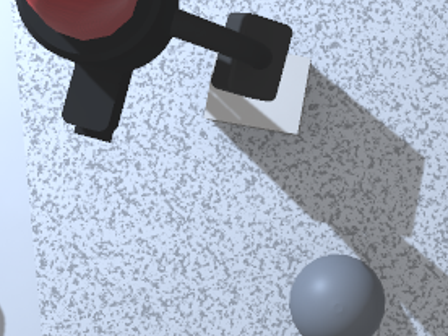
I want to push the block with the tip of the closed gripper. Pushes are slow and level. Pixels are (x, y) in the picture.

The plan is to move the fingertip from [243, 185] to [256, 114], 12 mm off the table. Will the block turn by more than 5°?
No
